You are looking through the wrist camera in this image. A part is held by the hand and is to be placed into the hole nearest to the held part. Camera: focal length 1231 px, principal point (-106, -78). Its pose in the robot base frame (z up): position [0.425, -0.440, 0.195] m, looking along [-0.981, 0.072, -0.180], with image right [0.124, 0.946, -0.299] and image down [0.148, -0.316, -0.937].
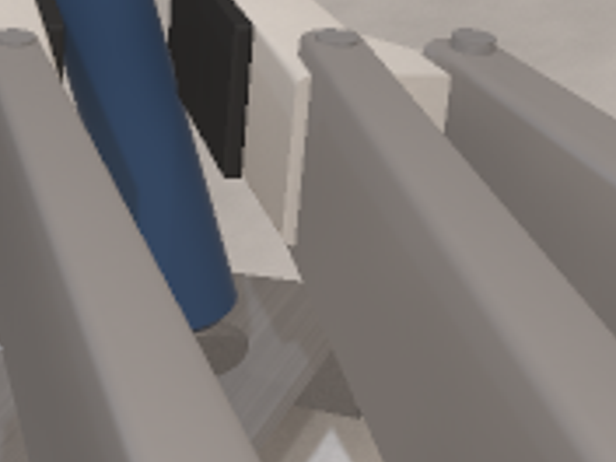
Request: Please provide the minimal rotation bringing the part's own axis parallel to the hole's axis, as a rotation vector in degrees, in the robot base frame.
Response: [0, 0, 0]
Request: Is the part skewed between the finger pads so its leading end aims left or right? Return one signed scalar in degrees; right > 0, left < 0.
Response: 17
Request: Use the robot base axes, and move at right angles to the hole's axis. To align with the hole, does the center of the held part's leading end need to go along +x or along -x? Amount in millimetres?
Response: 4.1 mm -x
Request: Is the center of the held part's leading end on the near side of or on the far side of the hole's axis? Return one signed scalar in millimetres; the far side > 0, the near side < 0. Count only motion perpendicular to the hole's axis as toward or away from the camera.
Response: -4.1
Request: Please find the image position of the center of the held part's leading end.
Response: (190, 312)
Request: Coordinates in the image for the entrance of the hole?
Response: (198, 350)
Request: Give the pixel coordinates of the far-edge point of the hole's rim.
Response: (190, 323)
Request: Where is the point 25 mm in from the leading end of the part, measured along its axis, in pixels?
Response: (147, 165)
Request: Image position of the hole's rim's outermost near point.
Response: (206, 379)
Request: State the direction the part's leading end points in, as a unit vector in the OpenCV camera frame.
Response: [0.30, 0.94, 0.18]
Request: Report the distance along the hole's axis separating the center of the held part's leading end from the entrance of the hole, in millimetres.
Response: 9.2
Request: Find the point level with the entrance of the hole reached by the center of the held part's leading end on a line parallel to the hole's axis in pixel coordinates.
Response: (205, 364)
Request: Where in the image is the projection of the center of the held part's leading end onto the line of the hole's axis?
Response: (183, 299)
